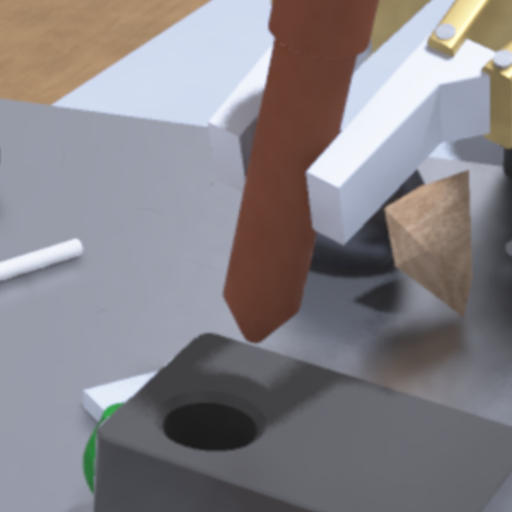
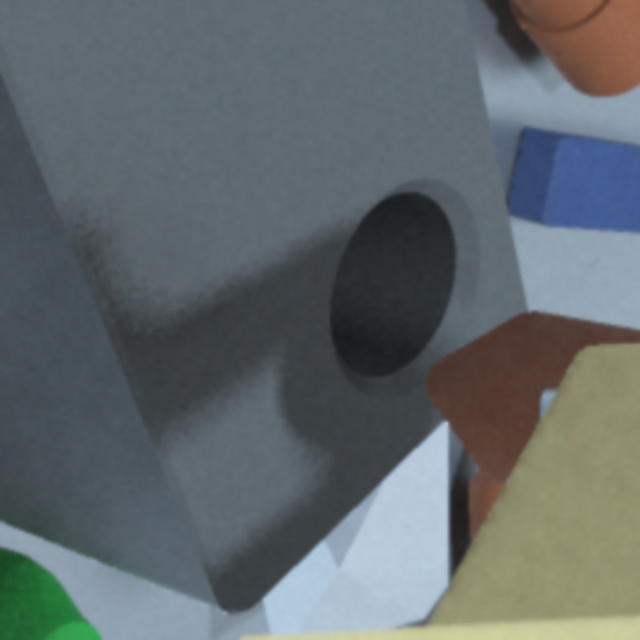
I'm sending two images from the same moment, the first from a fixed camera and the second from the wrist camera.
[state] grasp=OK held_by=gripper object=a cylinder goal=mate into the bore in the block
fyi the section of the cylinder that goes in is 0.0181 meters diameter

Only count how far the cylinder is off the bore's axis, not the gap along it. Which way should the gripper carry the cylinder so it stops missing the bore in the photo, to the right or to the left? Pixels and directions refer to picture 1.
It should carry it to the left.
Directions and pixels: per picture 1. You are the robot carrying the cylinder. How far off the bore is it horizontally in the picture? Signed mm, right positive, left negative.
+8 mm
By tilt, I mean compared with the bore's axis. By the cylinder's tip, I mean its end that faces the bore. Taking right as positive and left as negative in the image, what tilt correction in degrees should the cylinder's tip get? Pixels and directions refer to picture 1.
6°
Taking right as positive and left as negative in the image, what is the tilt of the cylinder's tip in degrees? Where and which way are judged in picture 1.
-6°
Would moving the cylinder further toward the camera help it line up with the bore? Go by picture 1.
Yes
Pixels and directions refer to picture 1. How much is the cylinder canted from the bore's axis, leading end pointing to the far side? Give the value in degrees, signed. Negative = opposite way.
3
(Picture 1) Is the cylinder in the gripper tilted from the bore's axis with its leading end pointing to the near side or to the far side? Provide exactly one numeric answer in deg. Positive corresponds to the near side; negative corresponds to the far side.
-3
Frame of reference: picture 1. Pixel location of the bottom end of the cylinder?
(253, 337)
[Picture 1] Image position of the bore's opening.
(210, 420)
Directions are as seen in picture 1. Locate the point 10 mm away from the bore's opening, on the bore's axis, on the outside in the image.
(213, 383)
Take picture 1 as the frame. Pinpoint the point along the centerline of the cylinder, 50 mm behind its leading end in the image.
(293, 150)
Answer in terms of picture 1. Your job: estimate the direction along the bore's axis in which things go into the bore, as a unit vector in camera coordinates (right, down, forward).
[-0.06, 0.87, 0.50]
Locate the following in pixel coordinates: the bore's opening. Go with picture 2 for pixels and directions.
(409, 289)
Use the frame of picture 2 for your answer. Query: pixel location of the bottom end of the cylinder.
(440, 380)
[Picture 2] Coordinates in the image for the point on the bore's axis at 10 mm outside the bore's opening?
(480, 311)
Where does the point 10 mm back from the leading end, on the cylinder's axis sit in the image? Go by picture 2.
(517, 397)
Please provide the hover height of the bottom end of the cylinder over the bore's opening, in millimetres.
16 mm
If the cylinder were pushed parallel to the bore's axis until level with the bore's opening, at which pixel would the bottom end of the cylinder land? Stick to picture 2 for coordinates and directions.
(321, 341)
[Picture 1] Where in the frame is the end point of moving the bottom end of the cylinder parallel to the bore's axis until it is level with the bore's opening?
(248, 396)
